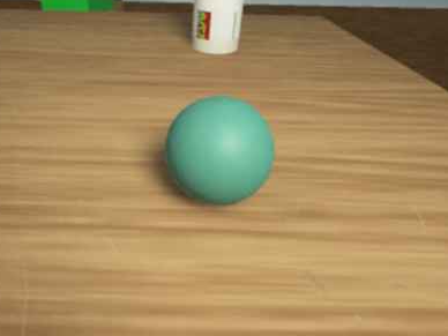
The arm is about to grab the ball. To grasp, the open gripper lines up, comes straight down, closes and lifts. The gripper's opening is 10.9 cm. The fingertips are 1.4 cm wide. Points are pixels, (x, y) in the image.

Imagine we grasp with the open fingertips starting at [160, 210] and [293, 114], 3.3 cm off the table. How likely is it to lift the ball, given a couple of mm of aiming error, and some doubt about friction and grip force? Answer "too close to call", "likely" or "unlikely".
likely
